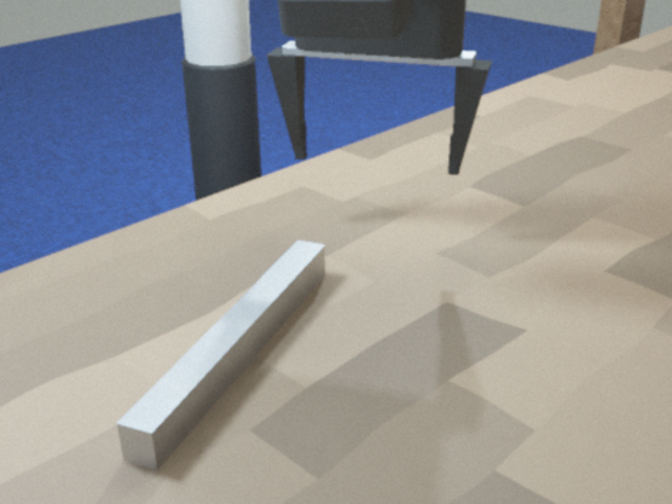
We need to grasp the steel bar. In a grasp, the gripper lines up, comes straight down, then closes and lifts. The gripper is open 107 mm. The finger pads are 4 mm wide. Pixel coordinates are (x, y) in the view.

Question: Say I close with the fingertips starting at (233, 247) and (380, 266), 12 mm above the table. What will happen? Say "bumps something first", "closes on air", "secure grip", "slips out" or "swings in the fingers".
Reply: swings in the fingers
